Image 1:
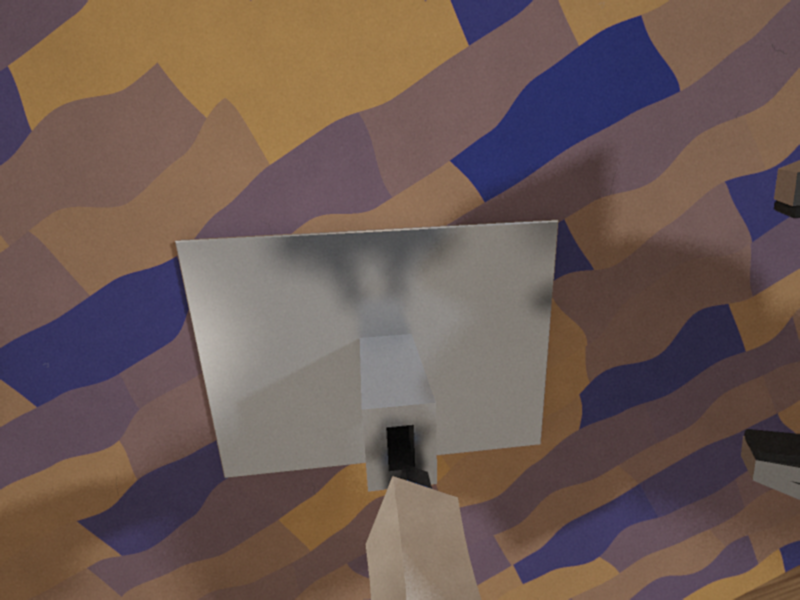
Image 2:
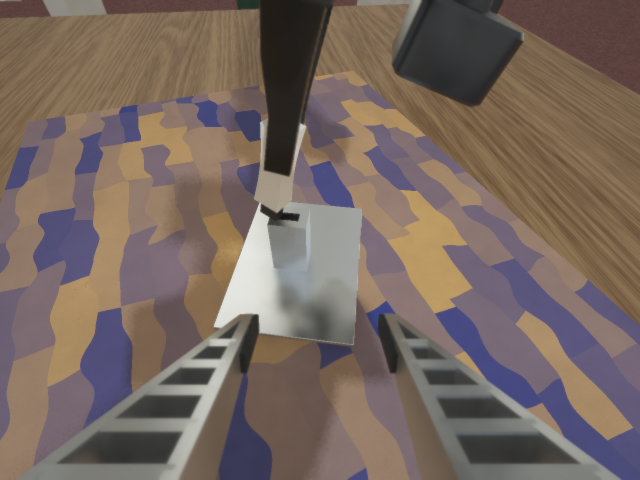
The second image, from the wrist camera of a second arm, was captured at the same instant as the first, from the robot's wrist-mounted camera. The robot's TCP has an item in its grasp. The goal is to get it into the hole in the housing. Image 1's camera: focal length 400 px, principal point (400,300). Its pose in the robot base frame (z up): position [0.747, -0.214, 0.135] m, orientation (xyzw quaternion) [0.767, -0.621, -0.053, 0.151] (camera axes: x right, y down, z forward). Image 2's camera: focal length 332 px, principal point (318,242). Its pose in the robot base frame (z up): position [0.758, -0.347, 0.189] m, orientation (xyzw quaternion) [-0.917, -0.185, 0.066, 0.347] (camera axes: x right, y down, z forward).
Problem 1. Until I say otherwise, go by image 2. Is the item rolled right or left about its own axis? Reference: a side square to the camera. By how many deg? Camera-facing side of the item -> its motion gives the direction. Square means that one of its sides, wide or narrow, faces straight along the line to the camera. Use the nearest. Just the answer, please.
Left, 31°
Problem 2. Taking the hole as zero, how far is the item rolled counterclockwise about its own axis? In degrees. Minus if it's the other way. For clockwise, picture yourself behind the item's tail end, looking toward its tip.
-24
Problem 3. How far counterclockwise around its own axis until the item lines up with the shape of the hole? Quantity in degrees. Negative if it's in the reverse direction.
24
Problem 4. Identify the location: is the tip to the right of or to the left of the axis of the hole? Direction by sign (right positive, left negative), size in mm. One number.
-9.4
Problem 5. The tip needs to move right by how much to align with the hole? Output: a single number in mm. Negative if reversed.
9.4
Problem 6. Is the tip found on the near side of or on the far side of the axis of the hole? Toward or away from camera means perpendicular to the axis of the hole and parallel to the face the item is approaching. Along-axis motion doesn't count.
Far side
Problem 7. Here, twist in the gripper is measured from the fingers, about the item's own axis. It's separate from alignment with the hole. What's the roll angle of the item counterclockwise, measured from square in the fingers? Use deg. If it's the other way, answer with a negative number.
-24
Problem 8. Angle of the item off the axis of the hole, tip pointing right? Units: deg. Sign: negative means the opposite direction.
-11
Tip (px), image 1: (407,488)
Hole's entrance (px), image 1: (401,448)
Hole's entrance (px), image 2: (289,216)
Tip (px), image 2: (271,214)
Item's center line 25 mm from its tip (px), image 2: (276,177)
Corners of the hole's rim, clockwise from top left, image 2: (280,211), (300,213), (298,221), (277,219)
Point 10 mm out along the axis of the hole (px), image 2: (287,202)
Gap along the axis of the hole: 1.3 mm
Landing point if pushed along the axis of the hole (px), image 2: (271,216)
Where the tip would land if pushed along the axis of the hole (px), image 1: (406,484)
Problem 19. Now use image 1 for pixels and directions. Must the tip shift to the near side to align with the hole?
Yes
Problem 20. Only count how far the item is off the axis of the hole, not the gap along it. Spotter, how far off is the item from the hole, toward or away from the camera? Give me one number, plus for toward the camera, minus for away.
-9.6 mm
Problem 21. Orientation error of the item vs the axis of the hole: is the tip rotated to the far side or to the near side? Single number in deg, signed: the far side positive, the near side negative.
11
